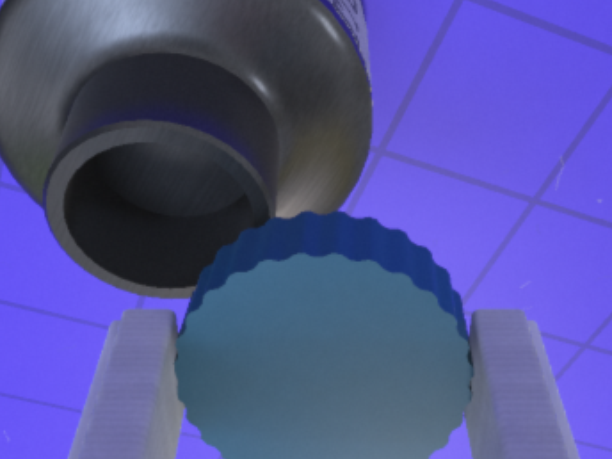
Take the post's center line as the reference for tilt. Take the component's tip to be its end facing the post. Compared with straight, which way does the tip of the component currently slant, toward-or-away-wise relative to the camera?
Away from the camera
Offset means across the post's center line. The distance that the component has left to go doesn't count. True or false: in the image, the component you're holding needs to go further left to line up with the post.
True
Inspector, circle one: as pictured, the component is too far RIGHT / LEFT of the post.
Right
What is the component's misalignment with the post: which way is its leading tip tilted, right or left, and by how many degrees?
Right, 4.5 degrees
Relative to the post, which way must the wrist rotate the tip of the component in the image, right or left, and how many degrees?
Left, 4.5 degrees
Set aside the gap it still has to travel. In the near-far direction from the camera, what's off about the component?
It's too far from the camera.
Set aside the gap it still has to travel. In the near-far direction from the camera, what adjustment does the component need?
Move it nearer the camera.
